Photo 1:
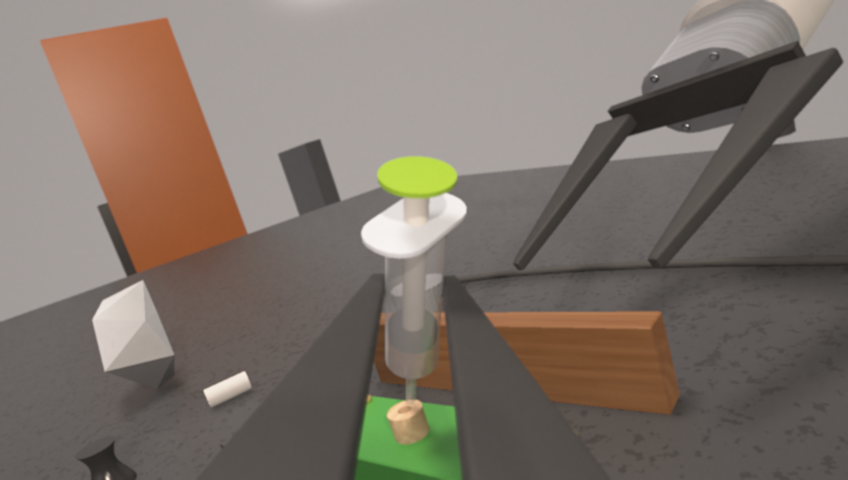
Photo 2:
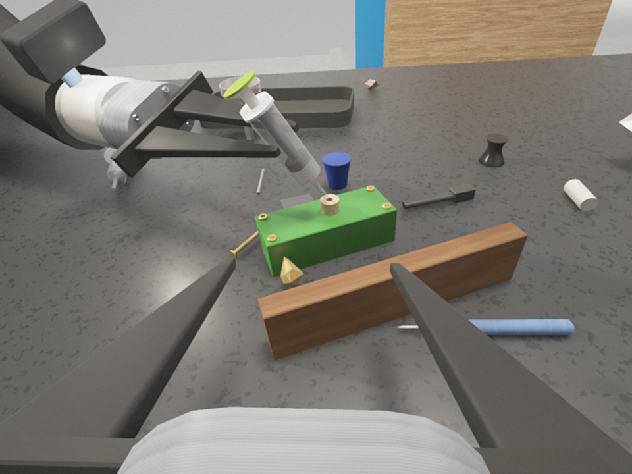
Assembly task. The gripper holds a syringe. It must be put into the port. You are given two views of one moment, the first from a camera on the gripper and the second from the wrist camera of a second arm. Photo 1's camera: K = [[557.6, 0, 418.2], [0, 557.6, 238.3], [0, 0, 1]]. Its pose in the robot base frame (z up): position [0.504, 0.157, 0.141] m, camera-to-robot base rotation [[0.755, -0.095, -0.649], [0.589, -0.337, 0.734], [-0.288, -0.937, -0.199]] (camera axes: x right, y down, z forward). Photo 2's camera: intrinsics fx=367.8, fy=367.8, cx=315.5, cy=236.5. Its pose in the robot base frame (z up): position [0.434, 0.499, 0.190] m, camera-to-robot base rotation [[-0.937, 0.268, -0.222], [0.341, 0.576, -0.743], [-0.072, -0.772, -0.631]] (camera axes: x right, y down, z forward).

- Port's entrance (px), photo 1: [404, 409]
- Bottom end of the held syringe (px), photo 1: [410, 401]
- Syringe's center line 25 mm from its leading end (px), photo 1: [412, 354]
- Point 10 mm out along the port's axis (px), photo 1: [396, 386]
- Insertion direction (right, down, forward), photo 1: [0.29, 0.94, 0.20]
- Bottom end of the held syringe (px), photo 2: [326, 198]
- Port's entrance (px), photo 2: [329, 199]
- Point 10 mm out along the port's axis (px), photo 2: [329, 187]
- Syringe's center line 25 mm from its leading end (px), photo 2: [307, 173]
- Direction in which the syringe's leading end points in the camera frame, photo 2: [0.54, 0.62, 0.57]
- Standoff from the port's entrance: 2.9 mm
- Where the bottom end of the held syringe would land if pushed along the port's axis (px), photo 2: [326, 201]
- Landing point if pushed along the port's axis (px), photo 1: [412, 408]
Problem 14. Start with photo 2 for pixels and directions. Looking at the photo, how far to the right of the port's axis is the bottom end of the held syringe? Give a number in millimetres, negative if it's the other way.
-2.3
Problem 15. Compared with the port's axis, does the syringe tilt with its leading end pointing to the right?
Yes
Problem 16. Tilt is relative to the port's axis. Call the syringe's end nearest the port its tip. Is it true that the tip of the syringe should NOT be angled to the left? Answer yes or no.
no
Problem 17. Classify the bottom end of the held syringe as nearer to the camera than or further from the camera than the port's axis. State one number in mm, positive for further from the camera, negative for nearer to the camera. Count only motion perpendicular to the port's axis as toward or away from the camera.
-2.5
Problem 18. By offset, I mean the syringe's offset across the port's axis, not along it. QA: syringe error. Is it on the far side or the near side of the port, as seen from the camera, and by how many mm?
Near side, 2.5 mm
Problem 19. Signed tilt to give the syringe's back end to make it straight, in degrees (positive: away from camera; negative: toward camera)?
+3°
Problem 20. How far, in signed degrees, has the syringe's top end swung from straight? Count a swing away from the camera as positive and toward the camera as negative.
-3°
